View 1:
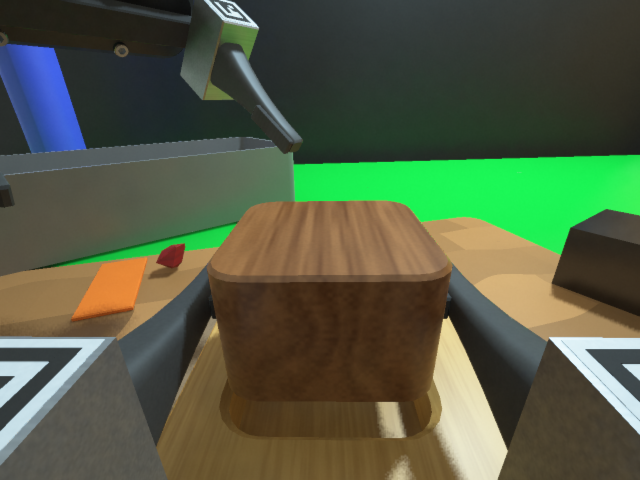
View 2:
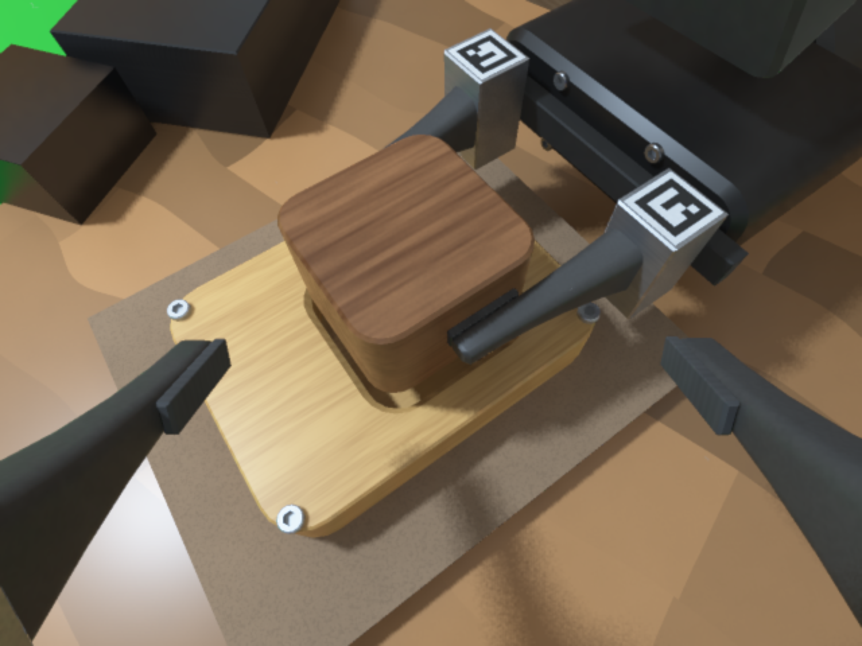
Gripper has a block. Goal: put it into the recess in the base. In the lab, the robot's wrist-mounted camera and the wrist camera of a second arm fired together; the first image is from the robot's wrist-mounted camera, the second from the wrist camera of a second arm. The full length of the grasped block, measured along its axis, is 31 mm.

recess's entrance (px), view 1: [329, 350]
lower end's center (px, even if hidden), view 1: [329, 331]
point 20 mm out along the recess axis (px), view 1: [329, 291]
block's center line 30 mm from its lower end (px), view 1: [328, 231]
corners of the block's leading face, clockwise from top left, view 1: [263, 288], [395, 287], [436, 401], [224, 400]
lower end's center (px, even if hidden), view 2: [411, 294]
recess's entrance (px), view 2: [412, 306]
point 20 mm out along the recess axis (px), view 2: [408, 267]
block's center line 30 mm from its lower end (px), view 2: [403, 227]
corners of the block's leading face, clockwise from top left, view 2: [301, 279], [430, 206], [525, 310], [387, 402]
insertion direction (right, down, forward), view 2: [0.02, 0.46, 0.89]
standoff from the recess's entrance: 0.7 cm
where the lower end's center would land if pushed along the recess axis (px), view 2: [412, 306]
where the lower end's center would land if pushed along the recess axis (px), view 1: [329, 350]
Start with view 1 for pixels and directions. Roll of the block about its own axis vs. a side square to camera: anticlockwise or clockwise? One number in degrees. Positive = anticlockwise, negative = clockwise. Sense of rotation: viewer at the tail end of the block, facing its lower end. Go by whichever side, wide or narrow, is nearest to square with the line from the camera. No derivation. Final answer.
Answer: 0
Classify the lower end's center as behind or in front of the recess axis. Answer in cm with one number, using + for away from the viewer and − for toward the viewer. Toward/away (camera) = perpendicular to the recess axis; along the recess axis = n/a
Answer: 0.0
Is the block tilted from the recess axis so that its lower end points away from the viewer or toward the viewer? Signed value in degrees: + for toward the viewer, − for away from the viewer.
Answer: 0
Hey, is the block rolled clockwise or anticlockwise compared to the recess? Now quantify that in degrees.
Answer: 0°
